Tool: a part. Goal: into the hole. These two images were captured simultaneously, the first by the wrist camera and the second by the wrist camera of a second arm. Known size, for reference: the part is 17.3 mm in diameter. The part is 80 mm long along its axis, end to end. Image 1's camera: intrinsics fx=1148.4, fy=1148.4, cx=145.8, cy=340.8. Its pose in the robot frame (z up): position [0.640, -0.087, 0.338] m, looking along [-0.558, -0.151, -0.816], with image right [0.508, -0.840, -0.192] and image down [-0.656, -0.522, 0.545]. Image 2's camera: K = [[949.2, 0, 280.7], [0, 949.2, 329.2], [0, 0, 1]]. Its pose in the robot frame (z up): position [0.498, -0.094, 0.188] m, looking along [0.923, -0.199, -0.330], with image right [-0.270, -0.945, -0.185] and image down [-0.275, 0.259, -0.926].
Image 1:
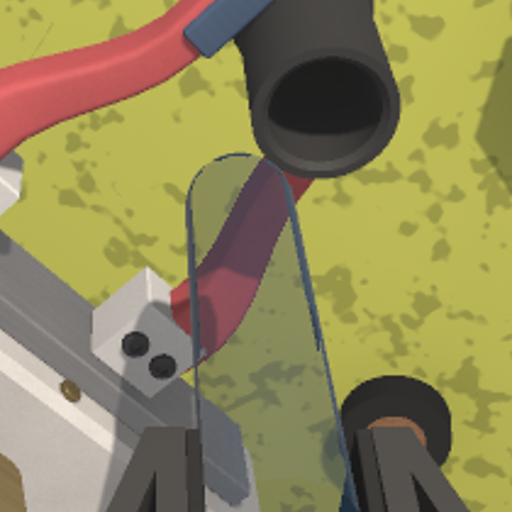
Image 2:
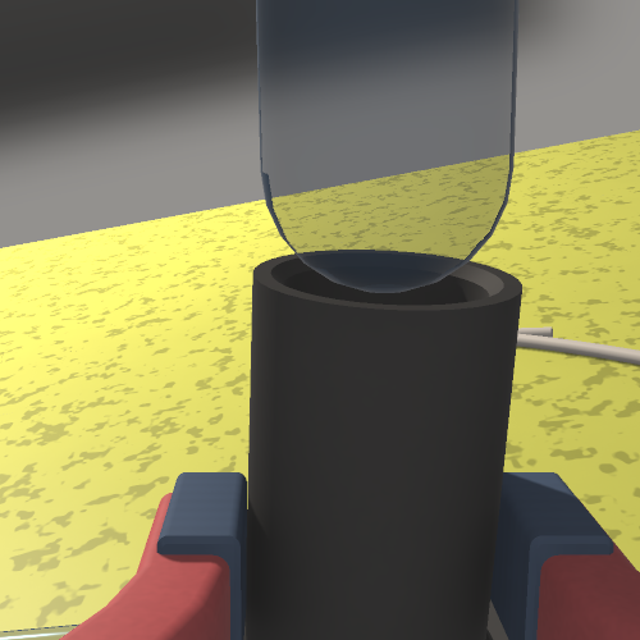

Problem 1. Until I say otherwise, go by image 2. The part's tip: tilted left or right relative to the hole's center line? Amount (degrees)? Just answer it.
right, 3°

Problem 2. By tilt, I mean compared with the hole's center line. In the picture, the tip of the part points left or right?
right

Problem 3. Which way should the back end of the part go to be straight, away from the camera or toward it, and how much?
Toward the camera, 2 degrees.

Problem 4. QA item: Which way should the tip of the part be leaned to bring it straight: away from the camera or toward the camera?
The tip should be leaned 2° away from the camera.

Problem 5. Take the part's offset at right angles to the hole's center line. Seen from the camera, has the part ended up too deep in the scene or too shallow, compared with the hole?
Too shallow
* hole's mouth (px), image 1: [325, 115]
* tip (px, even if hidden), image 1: [236, 182]
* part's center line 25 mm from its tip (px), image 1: [246, 263]
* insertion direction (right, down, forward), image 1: [0.00, -0.65, 0.76]
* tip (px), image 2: [385, 288]
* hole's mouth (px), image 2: [386, 276]
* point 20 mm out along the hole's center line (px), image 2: [400, 43]
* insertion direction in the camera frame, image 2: [-0.03, 0.96, 0.28]
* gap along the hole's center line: 0.30 cm
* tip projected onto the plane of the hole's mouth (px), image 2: [382, 328]
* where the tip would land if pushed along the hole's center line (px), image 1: [235, 172]

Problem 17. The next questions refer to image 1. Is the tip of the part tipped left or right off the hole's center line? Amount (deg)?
left, 1°
